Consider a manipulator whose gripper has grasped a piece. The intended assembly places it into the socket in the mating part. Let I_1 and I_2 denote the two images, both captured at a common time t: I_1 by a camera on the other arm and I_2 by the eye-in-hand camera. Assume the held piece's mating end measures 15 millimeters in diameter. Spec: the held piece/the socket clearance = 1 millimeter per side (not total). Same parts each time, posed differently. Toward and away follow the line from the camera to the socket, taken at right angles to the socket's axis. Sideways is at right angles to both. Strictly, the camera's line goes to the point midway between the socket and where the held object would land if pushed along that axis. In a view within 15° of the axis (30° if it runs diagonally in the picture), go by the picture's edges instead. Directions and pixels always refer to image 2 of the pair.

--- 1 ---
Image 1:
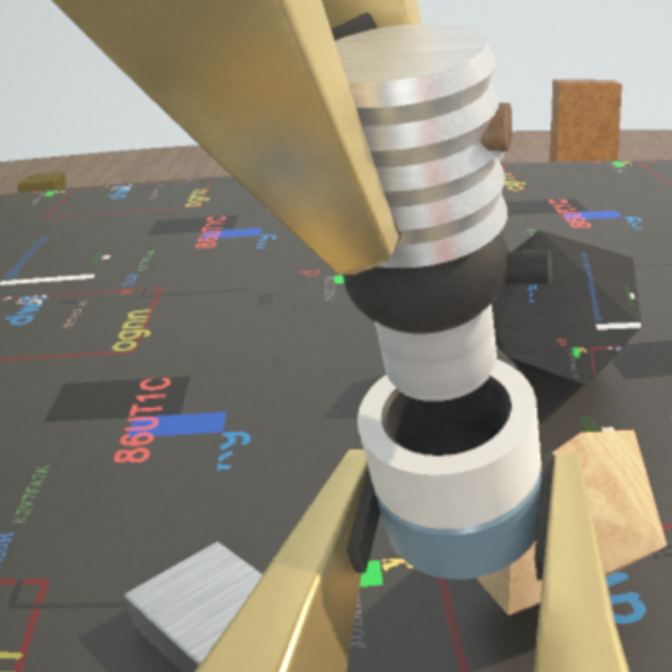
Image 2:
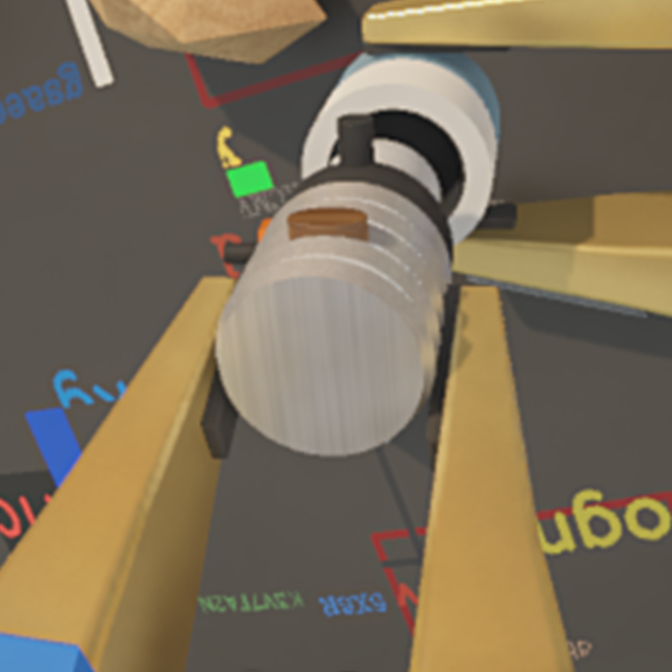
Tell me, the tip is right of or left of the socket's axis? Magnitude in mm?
0.9 mm left

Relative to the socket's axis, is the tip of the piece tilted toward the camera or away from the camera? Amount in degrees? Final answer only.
0°

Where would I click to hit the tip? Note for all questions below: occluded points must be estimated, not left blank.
(381, 194)

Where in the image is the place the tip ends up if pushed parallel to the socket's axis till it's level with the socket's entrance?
(389, 174)

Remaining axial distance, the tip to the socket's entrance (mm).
7.2 mm

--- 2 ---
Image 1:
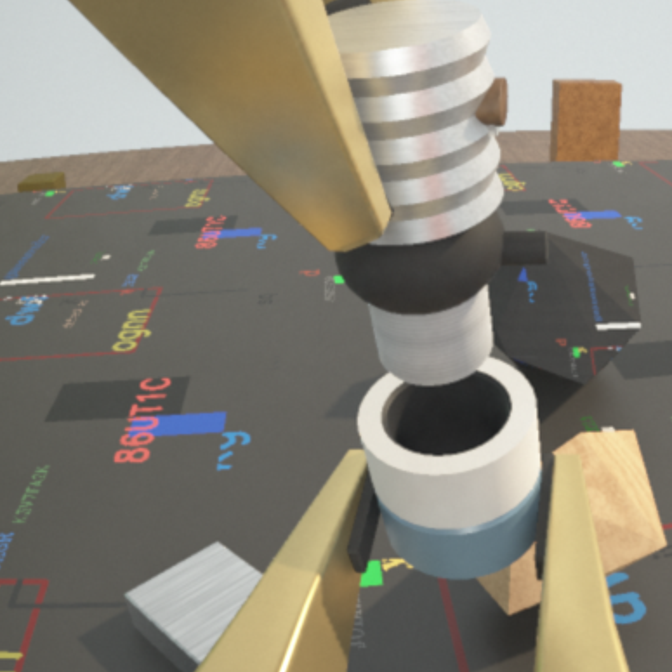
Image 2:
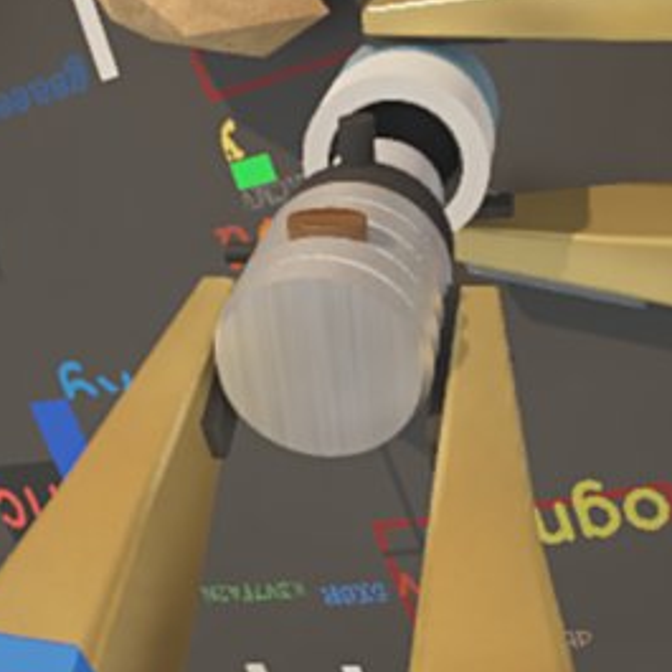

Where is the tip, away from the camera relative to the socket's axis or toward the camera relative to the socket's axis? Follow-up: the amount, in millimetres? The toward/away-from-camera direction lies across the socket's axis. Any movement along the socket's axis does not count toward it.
0.0 mm

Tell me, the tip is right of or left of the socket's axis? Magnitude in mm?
0.0 mm

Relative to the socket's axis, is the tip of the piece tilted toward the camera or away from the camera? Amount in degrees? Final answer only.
0°

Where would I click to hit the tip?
(383, 194)

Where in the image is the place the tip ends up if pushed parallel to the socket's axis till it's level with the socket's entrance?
(395, 164)

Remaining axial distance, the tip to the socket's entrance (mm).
10.5 mm

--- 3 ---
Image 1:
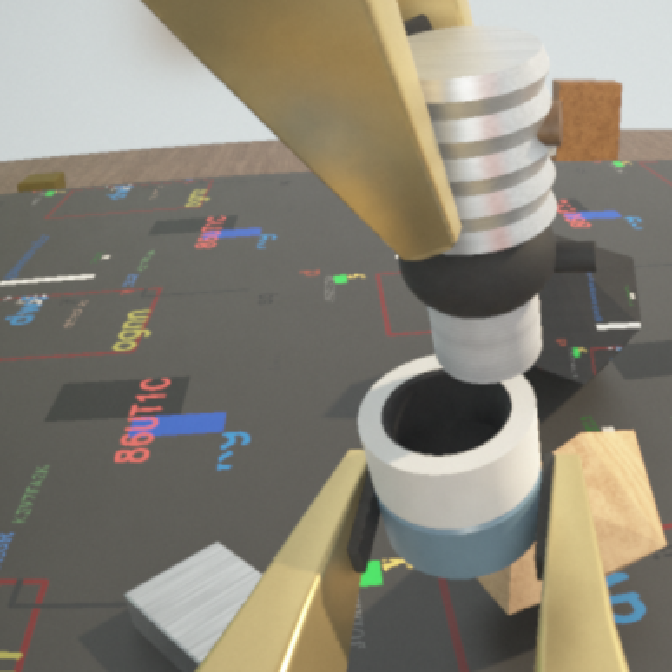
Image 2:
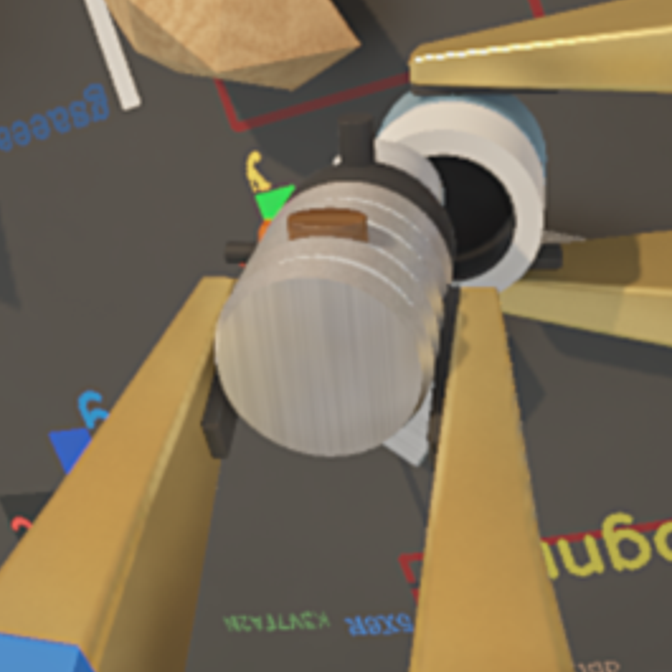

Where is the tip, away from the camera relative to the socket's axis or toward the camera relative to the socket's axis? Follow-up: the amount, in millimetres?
3.0 mm toward

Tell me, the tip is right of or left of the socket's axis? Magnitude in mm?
8.5 mm left

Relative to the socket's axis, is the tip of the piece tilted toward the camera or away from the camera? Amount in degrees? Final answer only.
0°

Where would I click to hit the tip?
(383, 194)

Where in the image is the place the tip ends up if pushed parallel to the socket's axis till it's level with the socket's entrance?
(389, 180)

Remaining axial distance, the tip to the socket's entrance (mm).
4.7 mm

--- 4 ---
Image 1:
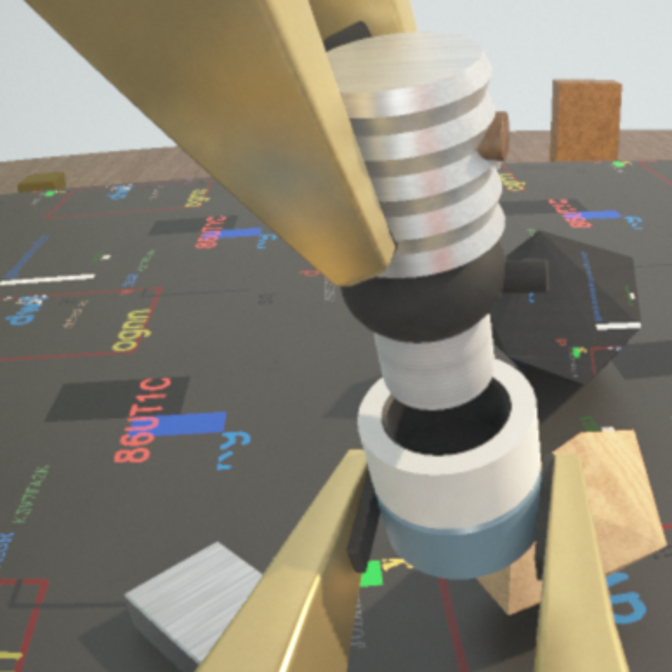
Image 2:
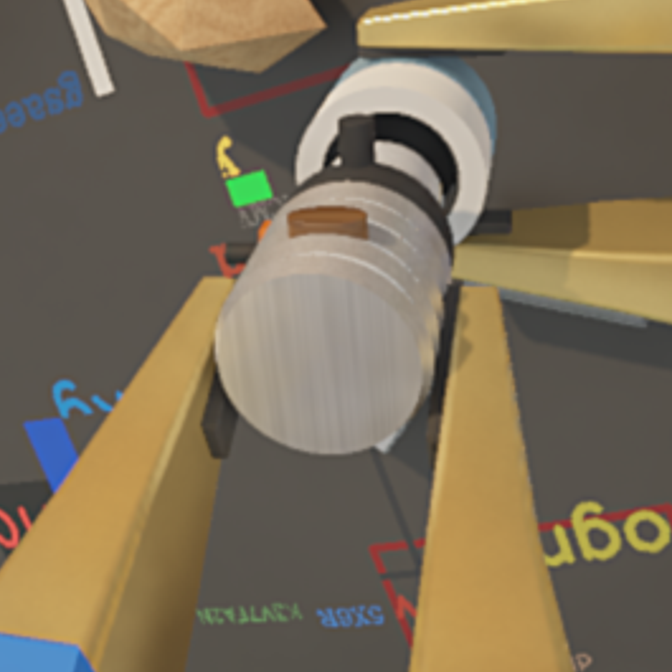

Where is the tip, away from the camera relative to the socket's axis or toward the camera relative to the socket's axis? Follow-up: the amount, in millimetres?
0.1 mm away

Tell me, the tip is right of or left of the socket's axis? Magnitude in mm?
0.0 mm

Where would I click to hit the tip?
(383, 197)

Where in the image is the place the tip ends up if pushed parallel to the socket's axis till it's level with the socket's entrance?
(390, 178)

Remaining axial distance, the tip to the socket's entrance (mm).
6.5 mm

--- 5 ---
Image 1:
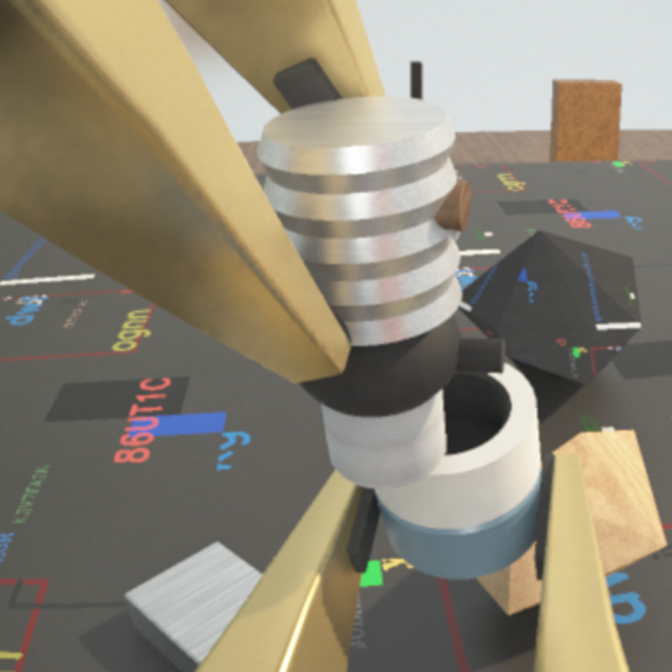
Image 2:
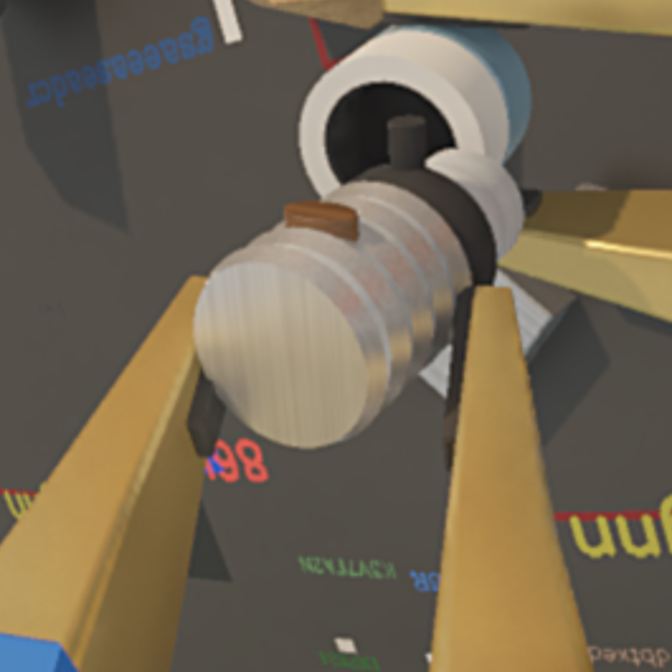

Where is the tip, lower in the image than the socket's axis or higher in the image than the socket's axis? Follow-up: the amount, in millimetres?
5.2 mm lower

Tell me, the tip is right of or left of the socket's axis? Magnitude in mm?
11.2 mm right

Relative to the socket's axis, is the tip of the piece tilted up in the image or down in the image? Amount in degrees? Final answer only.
2° down

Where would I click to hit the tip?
(469, 205)

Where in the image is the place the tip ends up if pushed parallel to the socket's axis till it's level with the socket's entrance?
(474, 198)

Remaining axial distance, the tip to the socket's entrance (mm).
2.2 mm

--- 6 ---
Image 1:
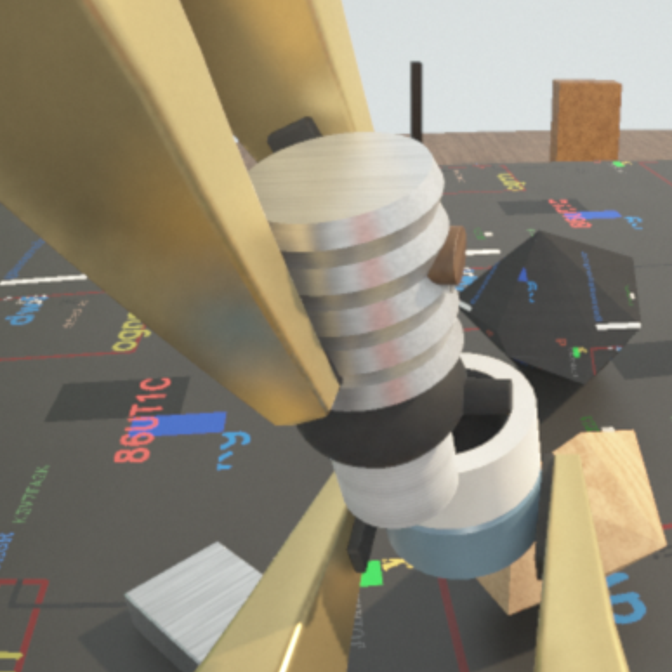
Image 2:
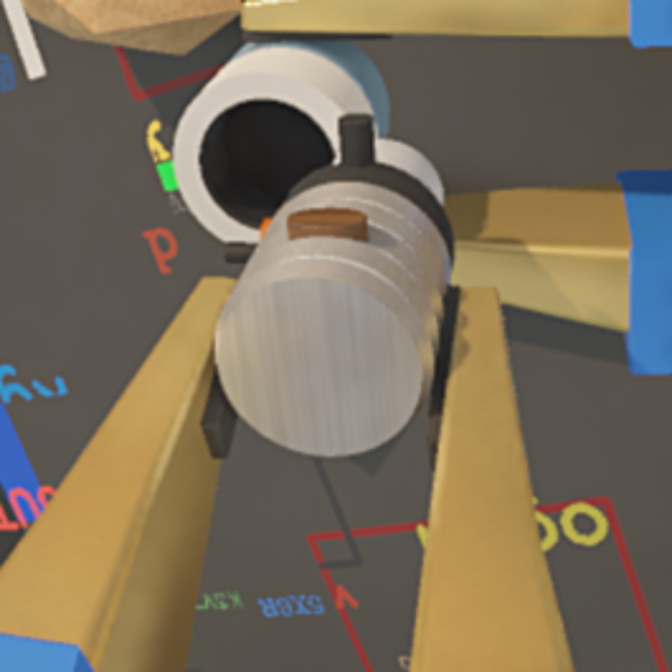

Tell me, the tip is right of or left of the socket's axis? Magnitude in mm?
14.6 mm right

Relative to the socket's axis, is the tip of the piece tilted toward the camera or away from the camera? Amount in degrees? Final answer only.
0°

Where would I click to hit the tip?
(383, 194)

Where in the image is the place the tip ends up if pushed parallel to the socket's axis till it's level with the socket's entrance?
(384, 193)

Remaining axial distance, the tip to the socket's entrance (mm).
0.2 mm
